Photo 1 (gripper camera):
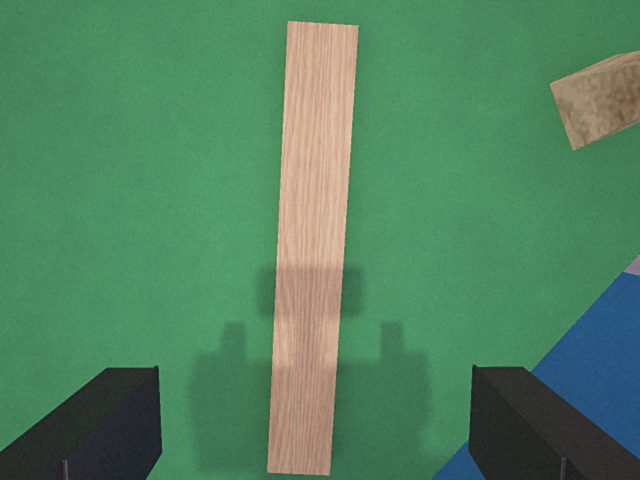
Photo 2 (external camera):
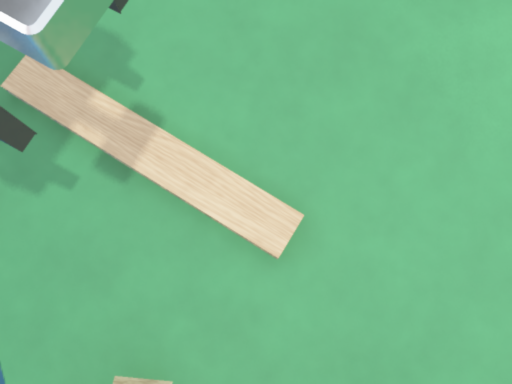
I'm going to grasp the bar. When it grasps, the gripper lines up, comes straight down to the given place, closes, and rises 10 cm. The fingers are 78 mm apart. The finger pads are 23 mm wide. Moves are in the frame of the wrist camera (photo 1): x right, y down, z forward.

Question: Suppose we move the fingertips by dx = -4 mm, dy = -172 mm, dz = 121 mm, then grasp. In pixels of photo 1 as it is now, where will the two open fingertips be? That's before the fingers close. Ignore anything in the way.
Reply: (243, 16) and (377, 17)

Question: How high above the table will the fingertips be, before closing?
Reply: 5 mm

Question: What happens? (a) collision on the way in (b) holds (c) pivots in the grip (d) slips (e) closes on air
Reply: b
